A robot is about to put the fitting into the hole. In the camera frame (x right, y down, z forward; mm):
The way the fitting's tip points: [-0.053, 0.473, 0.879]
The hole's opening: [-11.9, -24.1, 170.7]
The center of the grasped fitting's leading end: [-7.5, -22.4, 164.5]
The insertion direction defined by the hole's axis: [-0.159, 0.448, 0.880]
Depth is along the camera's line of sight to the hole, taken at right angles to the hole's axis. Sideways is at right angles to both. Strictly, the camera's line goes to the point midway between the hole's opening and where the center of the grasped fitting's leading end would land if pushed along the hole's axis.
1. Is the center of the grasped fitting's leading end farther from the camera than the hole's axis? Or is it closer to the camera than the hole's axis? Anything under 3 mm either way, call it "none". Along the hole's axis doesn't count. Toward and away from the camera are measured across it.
closer
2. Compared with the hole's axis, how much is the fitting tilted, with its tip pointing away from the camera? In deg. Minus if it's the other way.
-1
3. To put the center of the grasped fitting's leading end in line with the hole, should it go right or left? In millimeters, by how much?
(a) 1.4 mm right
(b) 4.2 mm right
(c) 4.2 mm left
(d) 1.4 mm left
c
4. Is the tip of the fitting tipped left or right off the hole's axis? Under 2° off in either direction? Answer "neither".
right
